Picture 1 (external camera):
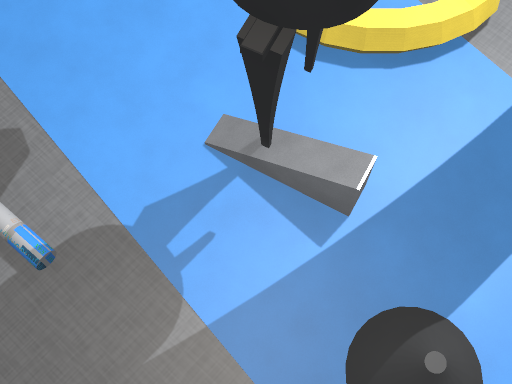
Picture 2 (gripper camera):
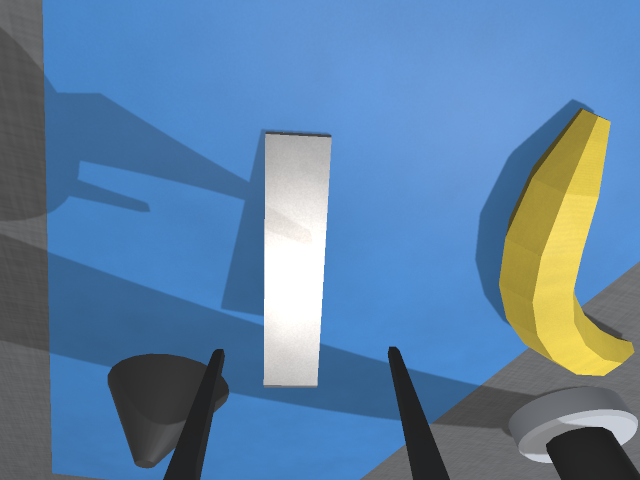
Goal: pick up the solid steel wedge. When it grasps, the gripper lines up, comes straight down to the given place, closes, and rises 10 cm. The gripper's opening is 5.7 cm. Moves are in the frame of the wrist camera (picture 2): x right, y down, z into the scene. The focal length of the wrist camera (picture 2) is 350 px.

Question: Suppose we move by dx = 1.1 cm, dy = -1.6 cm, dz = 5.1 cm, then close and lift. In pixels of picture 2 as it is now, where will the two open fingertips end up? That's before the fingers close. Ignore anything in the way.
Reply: (275, 286) and (391, 286)

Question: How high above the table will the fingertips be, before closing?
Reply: 1.7 cm

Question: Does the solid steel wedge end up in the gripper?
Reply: No.

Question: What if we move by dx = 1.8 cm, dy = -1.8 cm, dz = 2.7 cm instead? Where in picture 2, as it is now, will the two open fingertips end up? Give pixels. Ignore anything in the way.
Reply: (284, 288) and (418, 287)

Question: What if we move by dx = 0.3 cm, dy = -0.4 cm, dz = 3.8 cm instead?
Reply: (253, 317) and (379, 315)

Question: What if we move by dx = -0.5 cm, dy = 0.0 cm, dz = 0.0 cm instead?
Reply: (208, 352) and (373, 350)

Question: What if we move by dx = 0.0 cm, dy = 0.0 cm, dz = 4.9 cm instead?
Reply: (251, 320) and (368, 318)
